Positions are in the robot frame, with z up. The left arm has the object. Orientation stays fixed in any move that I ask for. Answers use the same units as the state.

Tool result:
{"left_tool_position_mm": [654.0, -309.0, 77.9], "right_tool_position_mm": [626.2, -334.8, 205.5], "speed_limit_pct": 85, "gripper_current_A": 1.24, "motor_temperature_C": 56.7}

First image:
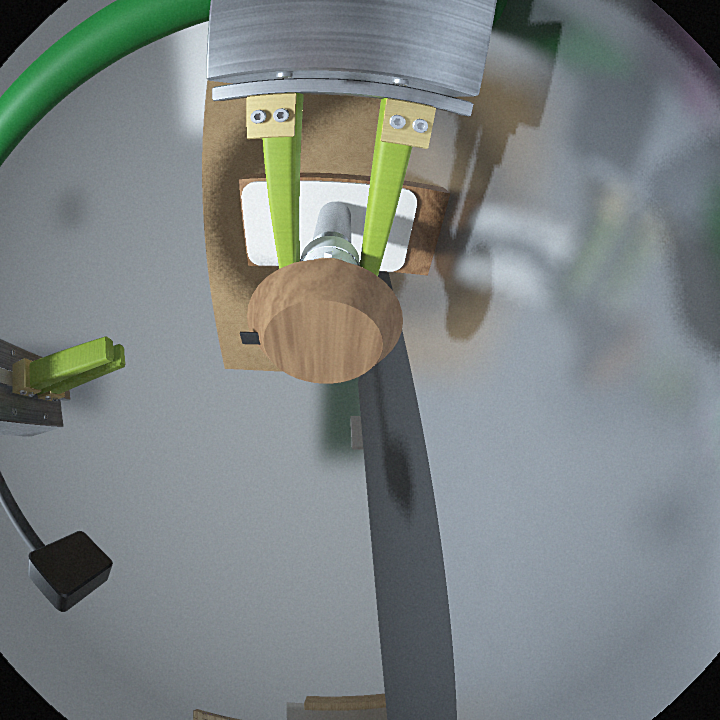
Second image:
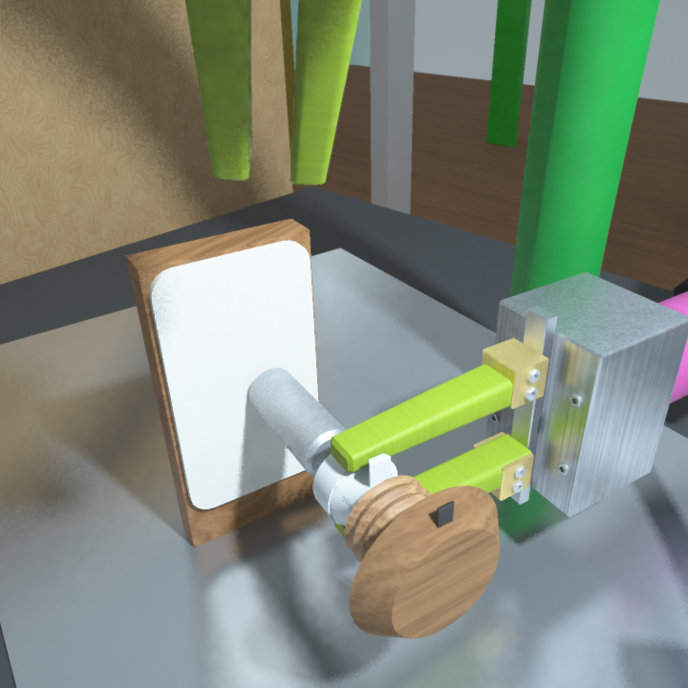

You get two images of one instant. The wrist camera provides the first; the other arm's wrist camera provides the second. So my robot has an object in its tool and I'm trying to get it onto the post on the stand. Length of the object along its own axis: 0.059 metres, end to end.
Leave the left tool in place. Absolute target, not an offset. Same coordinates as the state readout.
[654.0, -309.0, 77.9]
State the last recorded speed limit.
85%
